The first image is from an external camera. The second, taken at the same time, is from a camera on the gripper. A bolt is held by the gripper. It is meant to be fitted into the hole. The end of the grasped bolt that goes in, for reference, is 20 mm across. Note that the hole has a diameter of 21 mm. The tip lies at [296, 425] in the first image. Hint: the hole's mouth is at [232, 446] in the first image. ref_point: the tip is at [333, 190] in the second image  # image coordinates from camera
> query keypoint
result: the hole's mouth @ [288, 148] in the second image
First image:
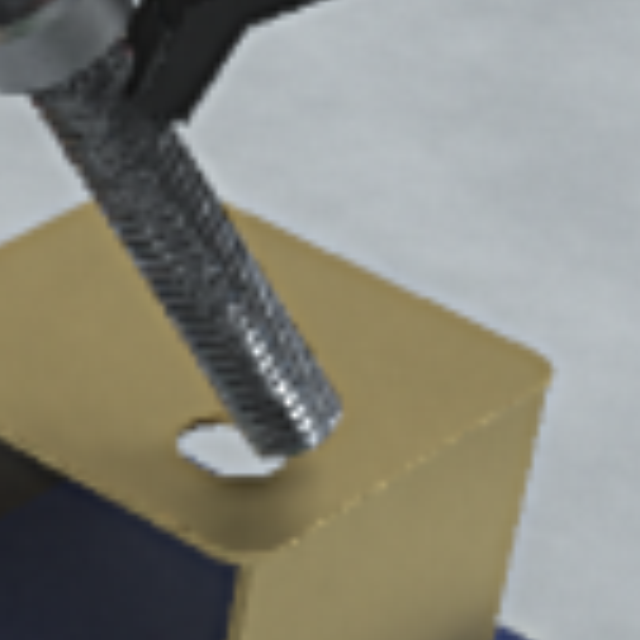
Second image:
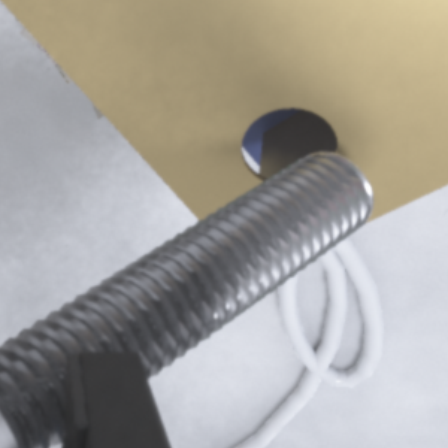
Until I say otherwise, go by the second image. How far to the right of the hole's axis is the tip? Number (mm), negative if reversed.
9.4
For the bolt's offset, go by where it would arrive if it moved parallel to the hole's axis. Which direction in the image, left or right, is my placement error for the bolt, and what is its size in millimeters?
Right, 9.4 mm
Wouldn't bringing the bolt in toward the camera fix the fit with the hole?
Yes
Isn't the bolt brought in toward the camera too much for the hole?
No
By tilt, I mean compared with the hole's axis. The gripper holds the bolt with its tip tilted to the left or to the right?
The tip is tilted to the right.
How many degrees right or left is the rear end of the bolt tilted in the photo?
34° left.
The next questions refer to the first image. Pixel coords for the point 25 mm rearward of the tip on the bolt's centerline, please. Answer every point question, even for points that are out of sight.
[239, 333]
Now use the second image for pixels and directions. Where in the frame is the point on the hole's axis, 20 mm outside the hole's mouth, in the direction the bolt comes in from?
[286, 194]
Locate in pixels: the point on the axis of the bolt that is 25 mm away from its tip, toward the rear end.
[262, 237]
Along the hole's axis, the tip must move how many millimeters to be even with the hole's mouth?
8.2 mm
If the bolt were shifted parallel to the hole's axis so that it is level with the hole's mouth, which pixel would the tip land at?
[332, 171]
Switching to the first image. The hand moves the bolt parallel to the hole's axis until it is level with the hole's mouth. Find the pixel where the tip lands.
[290, 461]
